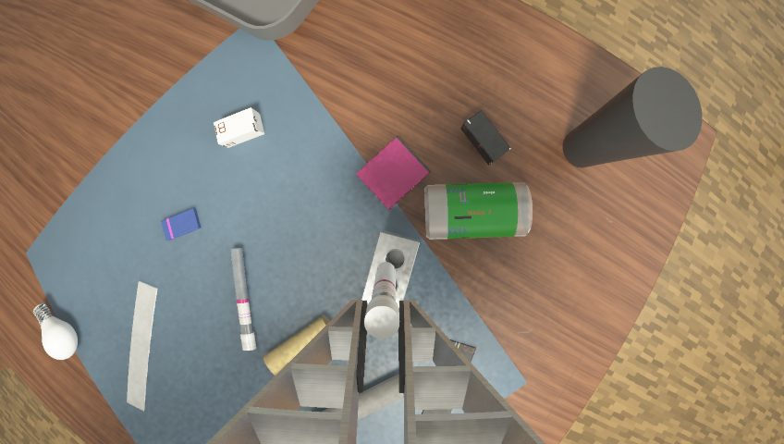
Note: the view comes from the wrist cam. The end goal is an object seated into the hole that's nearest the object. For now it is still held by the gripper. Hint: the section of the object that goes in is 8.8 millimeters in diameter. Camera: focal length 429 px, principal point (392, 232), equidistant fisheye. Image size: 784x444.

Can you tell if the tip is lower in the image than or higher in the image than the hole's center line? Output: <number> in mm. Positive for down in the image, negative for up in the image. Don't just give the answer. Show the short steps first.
Tip at (385, 270), hole at (394, 259)
Gap along the axis ≈ 61.3 mm
Pushed straight in, it lands at (393, 259)
Its miss has a component of 0.2 px up in the image
Scale that way ≈ 1.62 px/mm
Offset = 0.2 / 1.62 = 0.1 mm
=> -0.1

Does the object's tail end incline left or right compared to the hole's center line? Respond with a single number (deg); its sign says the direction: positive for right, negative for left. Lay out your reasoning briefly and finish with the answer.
Tip at (385, 270)
50 mm back along its center line: (383, 299)
If it were straight, that would be at (374, 286)
The difference has a component of 8.9 px right
At about 2.79 px/mm, that's 8.9 / 2.79 = 3.2 mm
Its tail end leans asin(3.2 / 50) = 4° that way, so its tip points left
=> 4

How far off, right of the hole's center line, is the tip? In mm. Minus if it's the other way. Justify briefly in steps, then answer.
Tip at (385, 270), hole at (394, 259)
Gap along the axis ≈ 61.3 mm
Pushed straight in, it lands at (393, 259)
Its miss has a component of 1.1 px left
Scale that way ≈ 1.63 px/mm
Offset = 1.1 / 1.63 = 0.7 mm
=> -0.7

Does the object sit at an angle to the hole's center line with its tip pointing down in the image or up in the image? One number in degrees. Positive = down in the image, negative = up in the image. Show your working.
Tip at (385, 270)
50 mm back along its center line: (383, 299)
If it were straight, that would be at (374, 286)
The difference has a component of 13.0 px down in the image
At about 2.76 px/mm, that's 13.0 / 2.76 = 4.7 mm
Its tail end leans asin(4.7 / 50) = 5° that way, so its tip points up in the image
=> -5
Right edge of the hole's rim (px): (404, 259)
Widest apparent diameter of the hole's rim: 19 px
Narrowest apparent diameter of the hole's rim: 19 px
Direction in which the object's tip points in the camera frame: [0.00, -0.12, 0.99]
